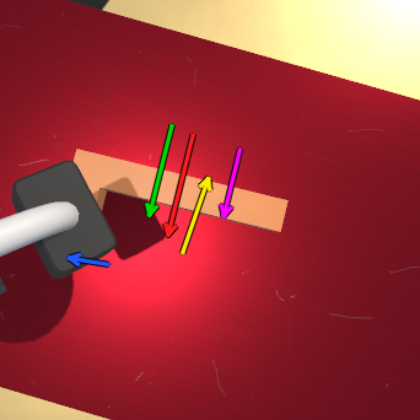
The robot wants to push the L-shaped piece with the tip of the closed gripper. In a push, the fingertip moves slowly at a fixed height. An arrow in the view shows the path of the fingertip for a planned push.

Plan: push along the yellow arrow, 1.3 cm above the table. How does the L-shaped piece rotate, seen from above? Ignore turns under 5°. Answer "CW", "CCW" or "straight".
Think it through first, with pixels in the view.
The push goes from (182, 252) to (208, 178).
In the view, it goes mostly up.
The center of mass is at (152, 199).
The push's line passes right of the center of mass.
Pushing up, right of the center of mass, turns it counterclockwise.
Answer: CCW
